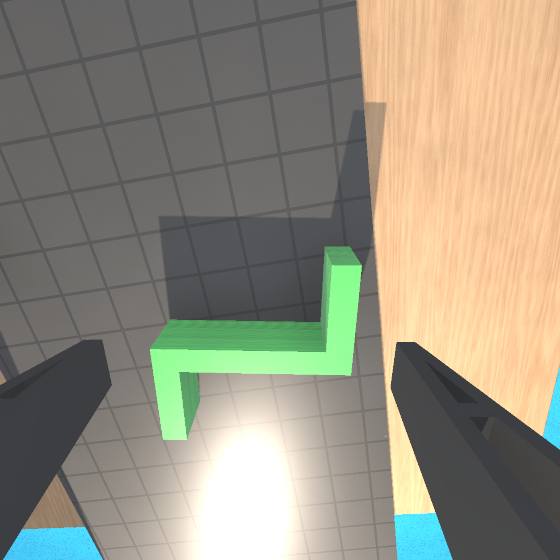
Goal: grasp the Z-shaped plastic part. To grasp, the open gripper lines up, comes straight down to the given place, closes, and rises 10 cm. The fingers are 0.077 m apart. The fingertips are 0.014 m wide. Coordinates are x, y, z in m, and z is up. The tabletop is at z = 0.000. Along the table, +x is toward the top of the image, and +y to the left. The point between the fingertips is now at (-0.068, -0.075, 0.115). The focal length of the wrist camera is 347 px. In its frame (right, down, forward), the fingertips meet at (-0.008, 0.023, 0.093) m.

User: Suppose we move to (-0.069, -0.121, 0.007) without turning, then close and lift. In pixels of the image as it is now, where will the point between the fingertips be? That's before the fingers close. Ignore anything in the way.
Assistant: (352, 252)

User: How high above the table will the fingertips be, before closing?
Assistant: 0.007 m

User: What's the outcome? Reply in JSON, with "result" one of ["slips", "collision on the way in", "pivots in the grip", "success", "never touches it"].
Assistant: {"result": "success"}
